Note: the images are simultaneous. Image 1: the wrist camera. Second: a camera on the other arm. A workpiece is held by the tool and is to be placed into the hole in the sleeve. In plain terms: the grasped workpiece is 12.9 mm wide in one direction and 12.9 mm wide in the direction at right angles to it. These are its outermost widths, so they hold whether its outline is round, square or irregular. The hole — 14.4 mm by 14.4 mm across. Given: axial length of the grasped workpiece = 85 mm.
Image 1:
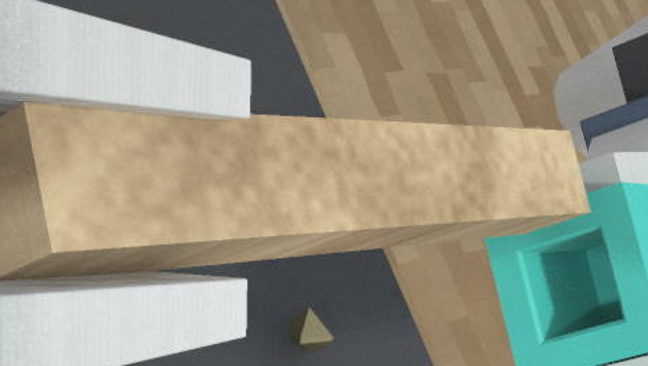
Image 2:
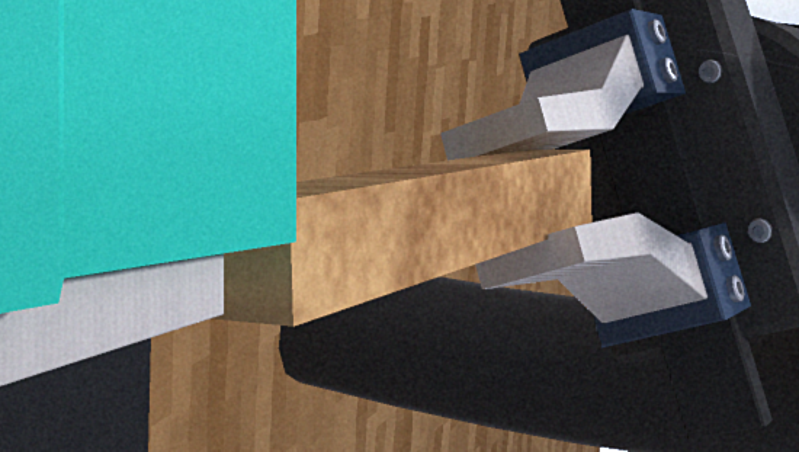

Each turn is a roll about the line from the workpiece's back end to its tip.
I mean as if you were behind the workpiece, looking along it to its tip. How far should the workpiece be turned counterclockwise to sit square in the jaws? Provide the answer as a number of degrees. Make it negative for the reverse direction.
-17

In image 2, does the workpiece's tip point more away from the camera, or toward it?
toward

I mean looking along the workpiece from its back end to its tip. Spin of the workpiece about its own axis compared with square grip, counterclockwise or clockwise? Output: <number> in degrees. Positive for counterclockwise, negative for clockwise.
17

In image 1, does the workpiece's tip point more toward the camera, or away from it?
away

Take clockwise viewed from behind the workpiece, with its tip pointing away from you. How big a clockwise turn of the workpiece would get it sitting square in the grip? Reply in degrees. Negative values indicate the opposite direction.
17

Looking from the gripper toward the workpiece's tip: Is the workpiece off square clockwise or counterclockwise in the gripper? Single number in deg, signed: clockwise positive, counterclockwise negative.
-17
